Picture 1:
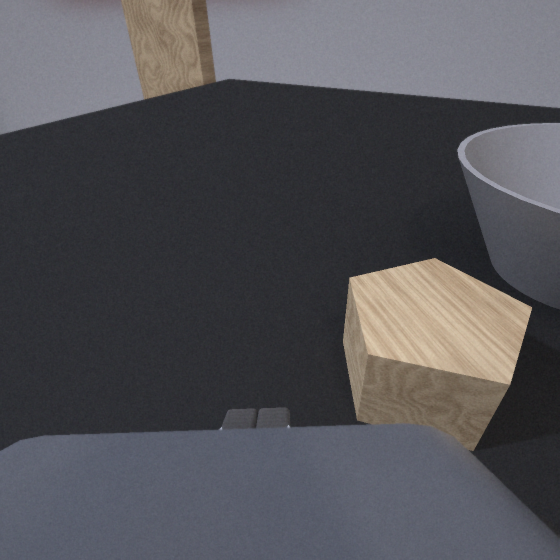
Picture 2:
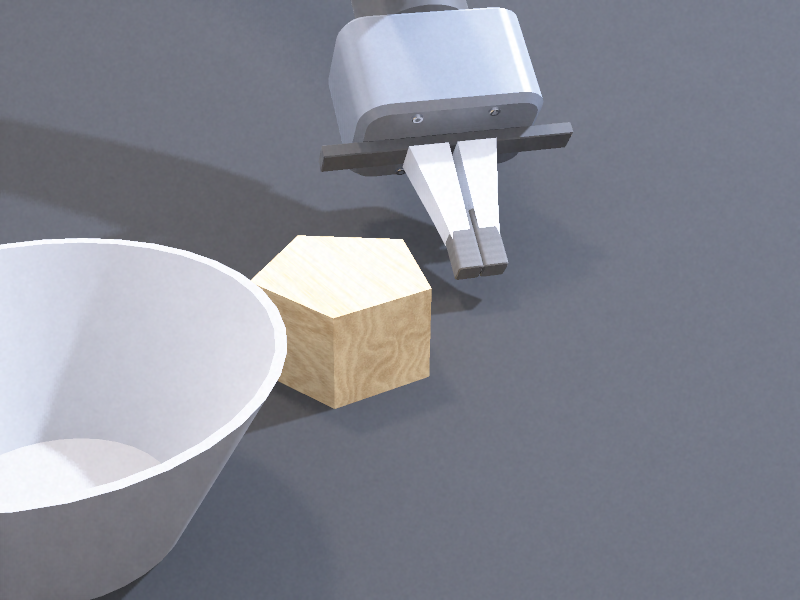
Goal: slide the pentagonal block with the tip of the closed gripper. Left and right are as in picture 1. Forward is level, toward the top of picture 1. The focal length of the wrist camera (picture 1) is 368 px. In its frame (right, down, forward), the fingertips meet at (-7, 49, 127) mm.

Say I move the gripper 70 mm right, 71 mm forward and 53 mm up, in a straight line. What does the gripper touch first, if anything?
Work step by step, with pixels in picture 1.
Path of the gripper's tip: (258, 423) to (429, 189)
Height above the table: 14 mm to 67 mm
After 40 mm, a finger hits the pentagonal block at (368, 353).
Answer: The pentagonal block
